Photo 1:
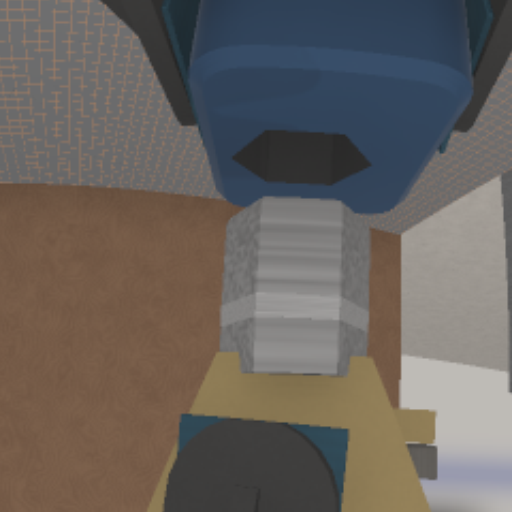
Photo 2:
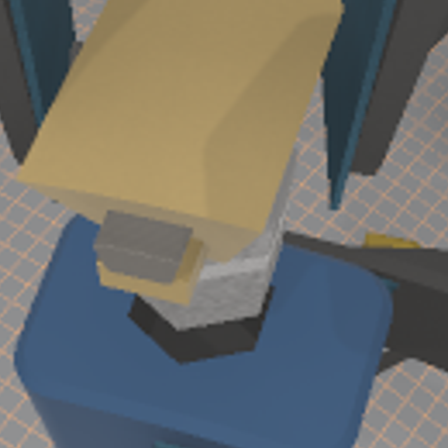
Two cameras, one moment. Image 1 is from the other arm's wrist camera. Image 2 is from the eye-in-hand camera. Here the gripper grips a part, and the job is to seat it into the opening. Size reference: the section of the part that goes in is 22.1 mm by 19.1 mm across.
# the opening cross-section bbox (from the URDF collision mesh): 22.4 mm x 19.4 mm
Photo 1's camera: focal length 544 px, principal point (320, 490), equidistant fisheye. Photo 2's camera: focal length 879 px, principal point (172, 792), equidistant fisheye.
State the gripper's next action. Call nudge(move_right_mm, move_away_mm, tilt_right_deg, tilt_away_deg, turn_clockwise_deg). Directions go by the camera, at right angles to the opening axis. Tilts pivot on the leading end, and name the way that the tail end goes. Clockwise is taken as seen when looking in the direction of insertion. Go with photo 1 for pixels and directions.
nudge(0.0, 0.0, 0, 0, 0)
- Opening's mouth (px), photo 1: (301, 160)
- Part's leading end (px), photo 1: (299, 219)
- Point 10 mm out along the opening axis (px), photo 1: (299, 216)
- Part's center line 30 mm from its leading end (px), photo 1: (291, 412)
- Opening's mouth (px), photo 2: (201, 301)
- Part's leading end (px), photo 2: (201, 267)
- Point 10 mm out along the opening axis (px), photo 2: (201, 269)
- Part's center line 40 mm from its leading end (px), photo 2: (204, 80)
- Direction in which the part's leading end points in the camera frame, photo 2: [0.02, -0.08, 1.00]
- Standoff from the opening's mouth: 10.6 mm
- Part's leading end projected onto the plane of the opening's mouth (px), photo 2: (201, 301)
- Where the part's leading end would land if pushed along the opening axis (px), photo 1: (302, 160)
